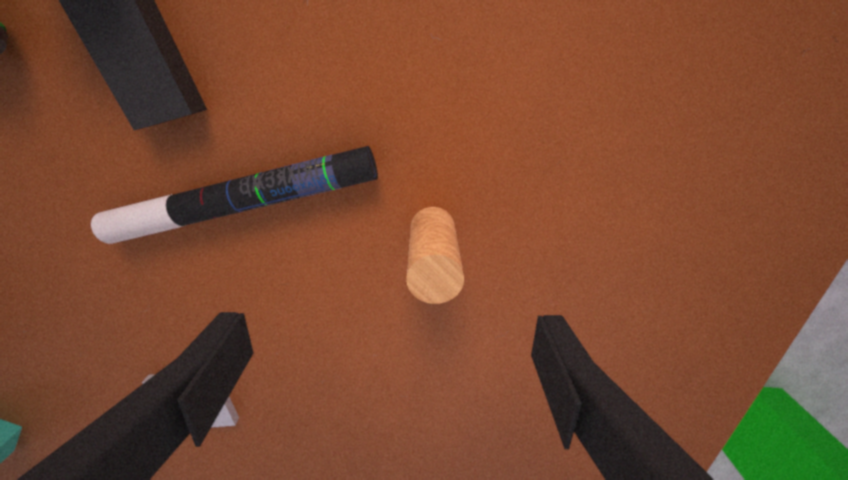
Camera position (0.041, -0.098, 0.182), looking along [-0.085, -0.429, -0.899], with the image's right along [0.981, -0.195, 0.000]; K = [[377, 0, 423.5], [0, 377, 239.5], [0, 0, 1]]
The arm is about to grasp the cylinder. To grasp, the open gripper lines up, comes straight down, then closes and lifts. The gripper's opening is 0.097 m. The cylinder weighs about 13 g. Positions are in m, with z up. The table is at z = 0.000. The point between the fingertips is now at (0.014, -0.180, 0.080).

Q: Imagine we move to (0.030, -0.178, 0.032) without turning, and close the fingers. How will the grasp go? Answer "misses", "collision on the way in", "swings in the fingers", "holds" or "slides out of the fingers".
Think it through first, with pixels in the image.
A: Open fingertips: (326, 253) and (540, 255)
Their height above the table: 0.032 m
Way in: clear.
The fingers overlap it by 0.020 m from their tips.
Width at the pads: 0.022 m
Once gripped, the pads press on it head-on.
Weight: about 13 g
Center of mass: (433, 250), 0.001 m horizontally from the middle of where it's gripped
The pads can hold that.
Answer: holds

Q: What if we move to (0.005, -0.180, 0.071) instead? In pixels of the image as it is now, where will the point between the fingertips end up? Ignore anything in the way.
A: (368, 321)

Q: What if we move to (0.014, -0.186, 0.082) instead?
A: (395, 352)

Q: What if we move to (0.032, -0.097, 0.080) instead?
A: (383, 58)

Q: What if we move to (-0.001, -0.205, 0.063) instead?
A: (373, 358)

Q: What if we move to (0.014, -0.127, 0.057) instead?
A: (360, 166)

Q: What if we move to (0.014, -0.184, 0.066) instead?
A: (397, 318)

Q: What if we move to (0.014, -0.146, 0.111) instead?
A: (347, 307)

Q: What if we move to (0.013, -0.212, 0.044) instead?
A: (410, 337)
